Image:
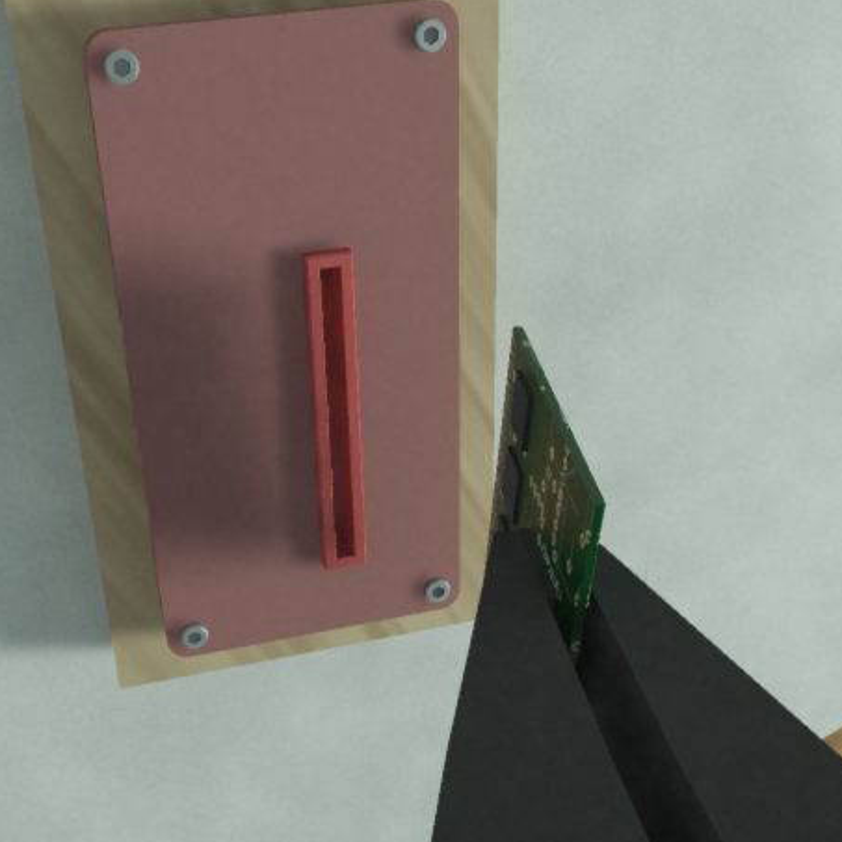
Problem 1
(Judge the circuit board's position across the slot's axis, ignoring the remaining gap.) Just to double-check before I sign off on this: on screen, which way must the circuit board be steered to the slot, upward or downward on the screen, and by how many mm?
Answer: Upward, 5.0 mm
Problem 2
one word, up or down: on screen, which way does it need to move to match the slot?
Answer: up
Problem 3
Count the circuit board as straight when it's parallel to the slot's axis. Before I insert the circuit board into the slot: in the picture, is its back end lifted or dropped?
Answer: Dropped
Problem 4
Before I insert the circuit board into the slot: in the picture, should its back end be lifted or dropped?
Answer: Lifted
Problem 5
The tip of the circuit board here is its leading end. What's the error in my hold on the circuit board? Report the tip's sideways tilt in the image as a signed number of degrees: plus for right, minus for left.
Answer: 12°
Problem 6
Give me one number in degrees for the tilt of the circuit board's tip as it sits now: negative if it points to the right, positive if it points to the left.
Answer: -12°
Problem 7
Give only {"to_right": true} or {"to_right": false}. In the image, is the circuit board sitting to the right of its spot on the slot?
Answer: {"to_right": true}
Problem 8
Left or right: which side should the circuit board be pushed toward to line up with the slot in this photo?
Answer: left
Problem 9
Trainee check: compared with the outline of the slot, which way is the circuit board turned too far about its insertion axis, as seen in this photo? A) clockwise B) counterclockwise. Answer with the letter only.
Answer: A
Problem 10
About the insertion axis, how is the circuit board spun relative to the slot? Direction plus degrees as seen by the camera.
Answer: CW 3°
